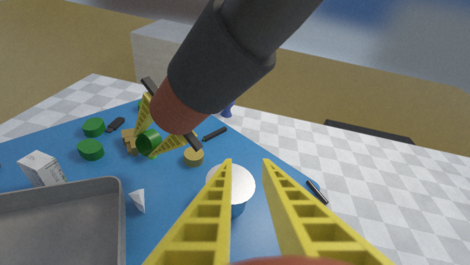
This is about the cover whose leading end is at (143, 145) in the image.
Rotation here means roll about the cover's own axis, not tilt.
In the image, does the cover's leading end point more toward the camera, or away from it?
toward
